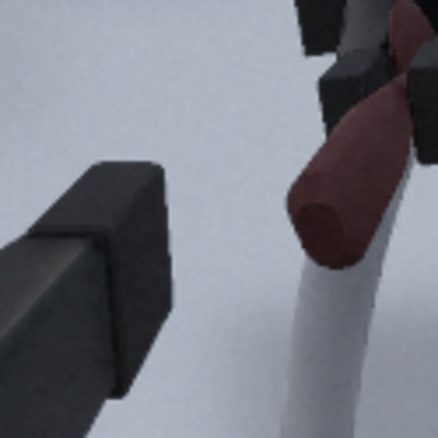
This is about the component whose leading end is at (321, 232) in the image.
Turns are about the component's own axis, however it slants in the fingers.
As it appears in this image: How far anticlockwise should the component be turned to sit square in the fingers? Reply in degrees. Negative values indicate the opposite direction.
-13
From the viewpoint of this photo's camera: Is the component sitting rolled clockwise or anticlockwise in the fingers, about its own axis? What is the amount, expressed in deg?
anticlockwise, 13 deg
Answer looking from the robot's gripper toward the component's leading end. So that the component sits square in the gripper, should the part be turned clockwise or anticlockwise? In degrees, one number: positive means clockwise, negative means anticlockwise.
-13
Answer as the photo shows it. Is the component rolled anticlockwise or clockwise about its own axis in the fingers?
anticlockwise
